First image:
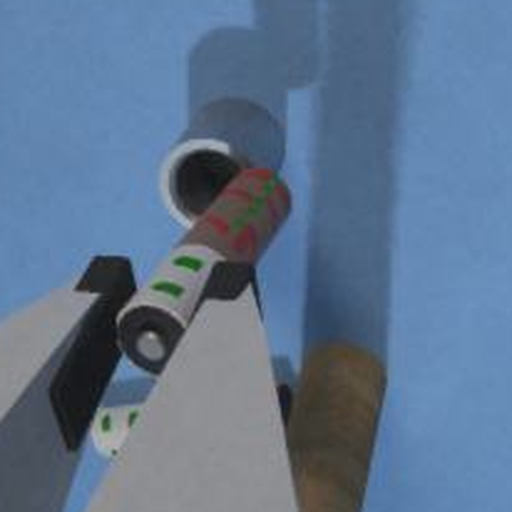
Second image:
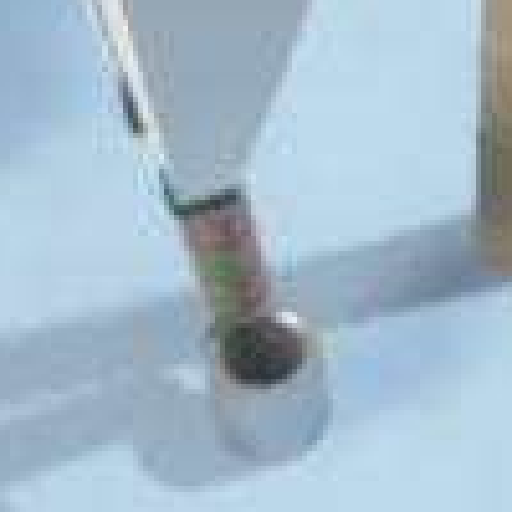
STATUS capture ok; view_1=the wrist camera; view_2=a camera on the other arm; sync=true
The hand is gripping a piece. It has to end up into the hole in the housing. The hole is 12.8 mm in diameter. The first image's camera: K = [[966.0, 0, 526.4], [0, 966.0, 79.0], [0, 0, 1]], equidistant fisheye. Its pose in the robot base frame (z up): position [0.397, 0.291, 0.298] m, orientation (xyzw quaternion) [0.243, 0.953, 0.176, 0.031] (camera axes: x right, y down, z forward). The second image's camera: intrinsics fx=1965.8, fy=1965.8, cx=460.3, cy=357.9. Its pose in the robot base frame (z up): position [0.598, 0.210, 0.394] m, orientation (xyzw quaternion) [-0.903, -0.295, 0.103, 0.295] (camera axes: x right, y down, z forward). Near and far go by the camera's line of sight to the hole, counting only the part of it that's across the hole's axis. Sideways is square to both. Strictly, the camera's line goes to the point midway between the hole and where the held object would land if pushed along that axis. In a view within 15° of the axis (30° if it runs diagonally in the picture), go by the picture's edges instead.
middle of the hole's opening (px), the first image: (210,189)
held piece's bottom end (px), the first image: (260,198)
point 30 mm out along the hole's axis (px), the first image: (153,290)
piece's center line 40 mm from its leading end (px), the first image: (166,325)
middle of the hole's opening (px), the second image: (261,347)
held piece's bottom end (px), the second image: (236,291)
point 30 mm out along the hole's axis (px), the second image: (240,213)
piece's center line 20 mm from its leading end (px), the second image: (213,213)
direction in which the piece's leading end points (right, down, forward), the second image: [0.06, 0.51, 0.86]
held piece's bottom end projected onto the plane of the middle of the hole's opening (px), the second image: (238,303)
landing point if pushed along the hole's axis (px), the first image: (264,190)
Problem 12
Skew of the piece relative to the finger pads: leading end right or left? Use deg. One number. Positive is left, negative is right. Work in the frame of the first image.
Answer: -3.8
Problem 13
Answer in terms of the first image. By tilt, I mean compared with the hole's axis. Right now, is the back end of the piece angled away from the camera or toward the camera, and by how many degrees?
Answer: Toward the camera, 2.2 degrees
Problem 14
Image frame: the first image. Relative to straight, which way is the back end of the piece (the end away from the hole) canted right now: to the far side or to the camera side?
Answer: Camera side
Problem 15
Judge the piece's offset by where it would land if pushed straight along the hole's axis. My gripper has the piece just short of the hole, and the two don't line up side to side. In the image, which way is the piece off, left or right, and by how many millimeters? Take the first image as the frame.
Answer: Right, 8 mm
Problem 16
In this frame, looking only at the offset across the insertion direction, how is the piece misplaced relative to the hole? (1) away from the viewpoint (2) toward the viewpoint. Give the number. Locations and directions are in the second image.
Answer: 1
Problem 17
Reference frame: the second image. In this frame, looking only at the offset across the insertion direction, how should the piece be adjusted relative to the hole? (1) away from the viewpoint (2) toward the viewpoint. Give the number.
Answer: 2
